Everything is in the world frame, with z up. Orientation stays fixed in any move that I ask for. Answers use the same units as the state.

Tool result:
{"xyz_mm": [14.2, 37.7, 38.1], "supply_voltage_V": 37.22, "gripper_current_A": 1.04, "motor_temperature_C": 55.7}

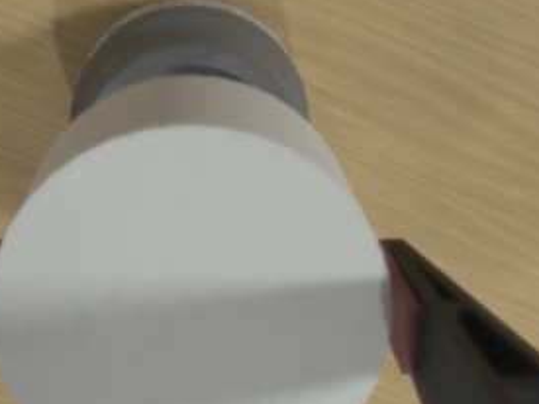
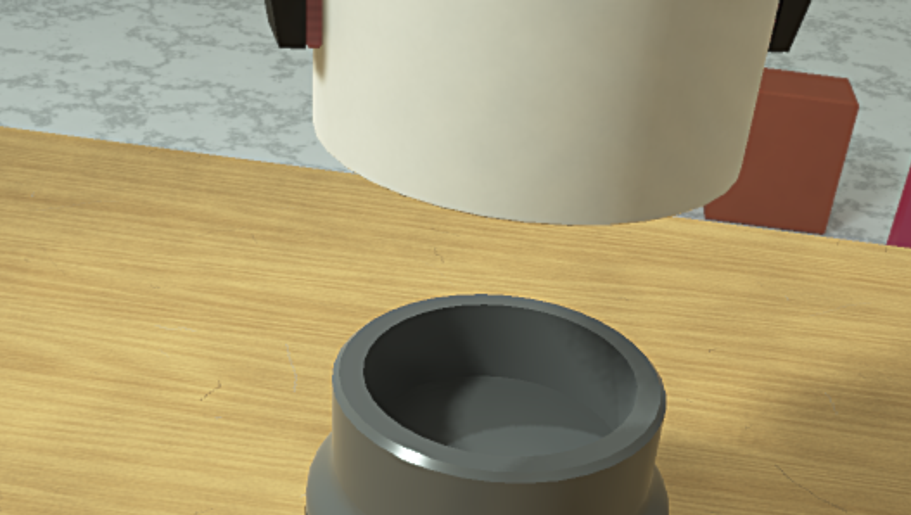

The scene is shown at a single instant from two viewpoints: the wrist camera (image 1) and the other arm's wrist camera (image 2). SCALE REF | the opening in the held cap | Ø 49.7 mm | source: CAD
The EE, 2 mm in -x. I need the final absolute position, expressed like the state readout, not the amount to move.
[12.2, 37.7, 38.1]
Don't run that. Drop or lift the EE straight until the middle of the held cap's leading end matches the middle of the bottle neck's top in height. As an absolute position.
[14.2, 37.7, 1.9]
